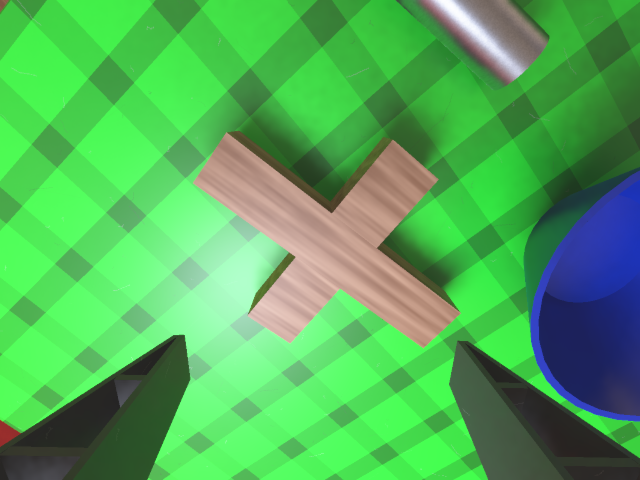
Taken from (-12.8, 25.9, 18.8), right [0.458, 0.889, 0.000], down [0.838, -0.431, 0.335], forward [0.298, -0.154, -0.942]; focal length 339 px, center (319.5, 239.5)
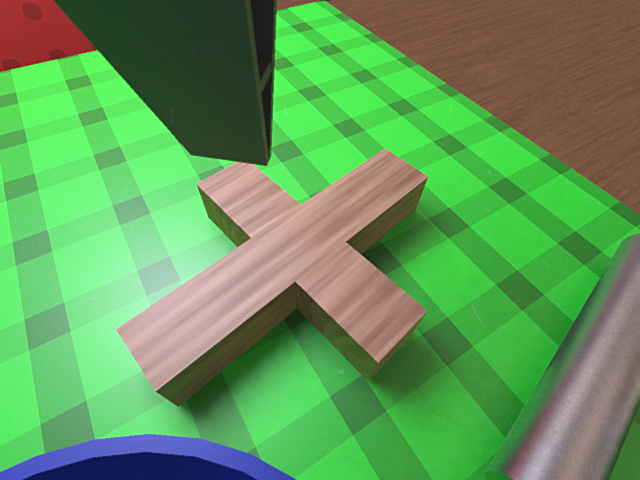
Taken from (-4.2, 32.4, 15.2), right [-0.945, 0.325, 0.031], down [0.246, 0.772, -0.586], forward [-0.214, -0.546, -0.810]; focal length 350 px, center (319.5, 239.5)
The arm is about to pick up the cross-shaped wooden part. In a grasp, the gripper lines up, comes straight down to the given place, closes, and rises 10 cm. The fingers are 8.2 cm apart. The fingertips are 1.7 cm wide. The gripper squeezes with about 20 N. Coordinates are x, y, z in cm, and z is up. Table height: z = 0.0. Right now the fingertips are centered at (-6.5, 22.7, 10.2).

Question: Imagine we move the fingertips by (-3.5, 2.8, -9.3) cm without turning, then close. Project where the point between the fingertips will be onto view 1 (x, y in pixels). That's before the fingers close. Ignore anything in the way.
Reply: (337, 173)

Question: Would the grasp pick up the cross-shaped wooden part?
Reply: No.

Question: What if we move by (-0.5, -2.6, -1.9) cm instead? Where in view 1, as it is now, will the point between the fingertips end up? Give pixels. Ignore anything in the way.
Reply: (251, 343)

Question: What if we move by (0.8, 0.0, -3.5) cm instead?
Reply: (330, 318)

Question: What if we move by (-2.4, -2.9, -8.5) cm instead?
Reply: (252, 242)

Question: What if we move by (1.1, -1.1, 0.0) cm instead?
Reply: (306, 396)
